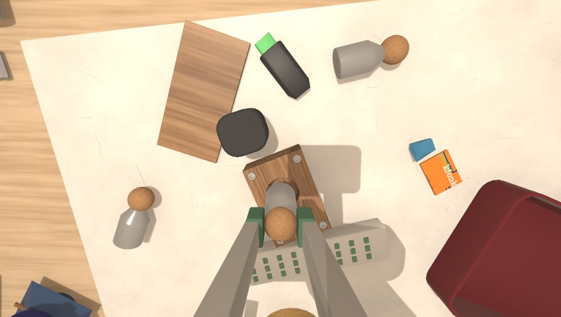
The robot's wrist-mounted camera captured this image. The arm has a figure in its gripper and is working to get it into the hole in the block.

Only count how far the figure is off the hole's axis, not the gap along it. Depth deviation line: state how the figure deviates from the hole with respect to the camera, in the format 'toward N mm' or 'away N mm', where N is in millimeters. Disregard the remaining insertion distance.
away 2 mm
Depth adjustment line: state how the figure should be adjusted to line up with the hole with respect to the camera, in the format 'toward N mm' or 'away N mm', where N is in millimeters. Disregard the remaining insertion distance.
toward 2 mm
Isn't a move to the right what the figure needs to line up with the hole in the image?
Yes
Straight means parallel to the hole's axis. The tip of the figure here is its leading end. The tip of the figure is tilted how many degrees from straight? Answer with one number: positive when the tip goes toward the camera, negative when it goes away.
+2°
